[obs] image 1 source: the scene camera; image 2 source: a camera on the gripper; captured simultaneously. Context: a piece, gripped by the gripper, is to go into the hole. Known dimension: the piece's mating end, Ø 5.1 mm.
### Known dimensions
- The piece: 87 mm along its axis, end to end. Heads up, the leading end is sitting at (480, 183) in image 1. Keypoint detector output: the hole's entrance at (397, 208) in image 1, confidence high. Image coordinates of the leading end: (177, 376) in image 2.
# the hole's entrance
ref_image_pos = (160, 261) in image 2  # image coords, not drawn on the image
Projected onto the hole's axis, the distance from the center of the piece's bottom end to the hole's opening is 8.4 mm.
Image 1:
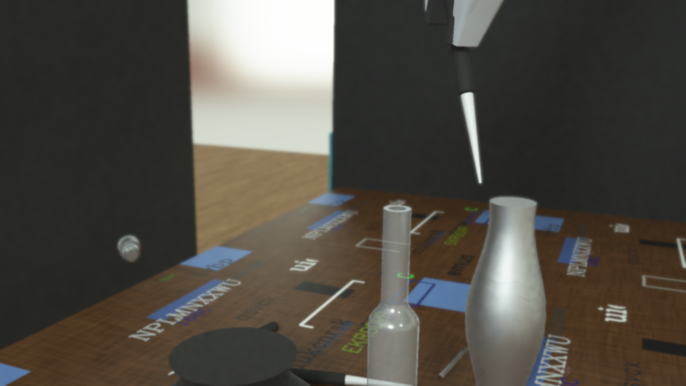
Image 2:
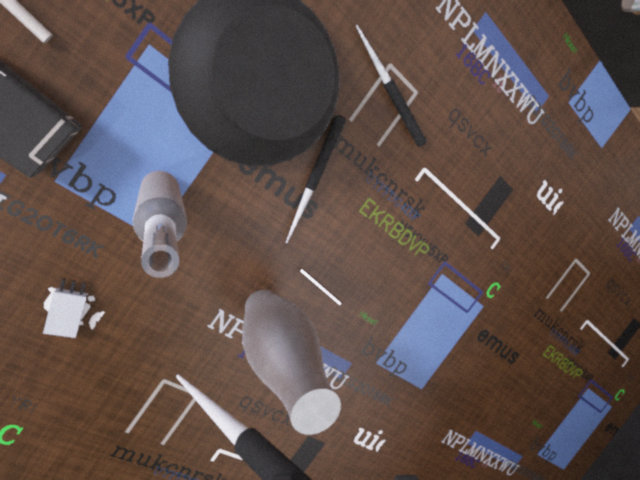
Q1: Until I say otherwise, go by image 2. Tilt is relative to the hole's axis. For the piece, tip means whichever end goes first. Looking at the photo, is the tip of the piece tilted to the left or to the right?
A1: To the left.

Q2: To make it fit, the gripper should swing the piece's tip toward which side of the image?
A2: Right

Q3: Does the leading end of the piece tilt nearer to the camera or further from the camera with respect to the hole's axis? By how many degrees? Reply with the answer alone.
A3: 3 degrees further

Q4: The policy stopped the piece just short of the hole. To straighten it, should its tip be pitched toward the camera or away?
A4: Its tip should be pitched toward the camera.

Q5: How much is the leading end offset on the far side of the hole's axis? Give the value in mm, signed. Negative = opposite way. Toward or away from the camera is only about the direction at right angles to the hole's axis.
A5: 36

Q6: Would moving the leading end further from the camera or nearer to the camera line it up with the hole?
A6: nearer

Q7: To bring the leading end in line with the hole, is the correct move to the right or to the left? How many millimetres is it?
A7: 4 mm left

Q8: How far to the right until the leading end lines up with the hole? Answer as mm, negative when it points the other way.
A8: -4

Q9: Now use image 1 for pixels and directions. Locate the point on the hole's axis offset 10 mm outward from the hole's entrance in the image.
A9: (398, 183)

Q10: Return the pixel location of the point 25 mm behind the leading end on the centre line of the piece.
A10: (471, 123)

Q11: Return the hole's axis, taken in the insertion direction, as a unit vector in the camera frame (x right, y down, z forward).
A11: [-0.01, 0.98, 0.22]

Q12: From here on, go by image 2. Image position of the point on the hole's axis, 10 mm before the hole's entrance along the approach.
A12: (160, 272)

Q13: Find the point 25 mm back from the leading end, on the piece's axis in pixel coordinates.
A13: (218, 414)

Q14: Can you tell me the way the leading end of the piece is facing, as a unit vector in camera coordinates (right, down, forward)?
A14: [-0.68, -0.20, 0.70]

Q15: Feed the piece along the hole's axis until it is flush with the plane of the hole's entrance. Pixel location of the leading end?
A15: (176, 361)

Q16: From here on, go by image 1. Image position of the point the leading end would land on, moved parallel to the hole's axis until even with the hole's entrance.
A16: (479, 203)

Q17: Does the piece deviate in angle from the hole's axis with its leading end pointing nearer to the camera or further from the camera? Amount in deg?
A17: 21 degrees nearer

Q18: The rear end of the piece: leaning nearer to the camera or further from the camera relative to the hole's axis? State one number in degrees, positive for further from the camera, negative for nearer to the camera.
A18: 21
